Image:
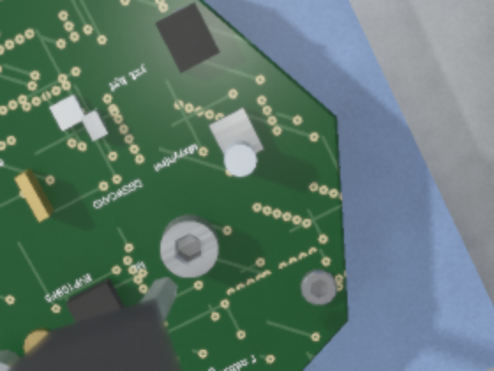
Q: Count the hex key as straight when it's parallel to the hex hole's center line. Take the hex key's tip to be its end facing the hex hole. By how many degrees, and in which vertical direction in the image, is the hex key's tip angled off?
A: 5° down

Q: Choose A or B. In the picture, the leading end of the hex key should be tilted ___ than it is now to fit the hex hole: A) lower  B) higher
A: B

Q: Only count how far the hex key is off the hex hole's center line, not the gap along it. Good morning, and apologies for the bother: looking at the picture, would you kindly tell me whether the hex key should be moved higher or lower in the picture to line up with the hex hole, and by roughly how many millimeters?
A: Higher, by 3 mm

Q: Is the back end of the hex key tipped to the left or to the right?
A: left

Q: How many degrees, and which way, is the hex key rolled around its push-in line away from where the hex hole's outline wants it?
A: 11° clockwise.

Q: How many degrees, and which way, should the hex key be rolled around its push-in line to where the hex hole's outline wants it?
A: 11° counterclockwise.

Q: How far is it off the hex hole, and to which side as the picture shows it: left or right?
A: 4 mm to the left

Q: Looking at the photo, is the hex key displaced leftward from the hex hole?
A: Yes
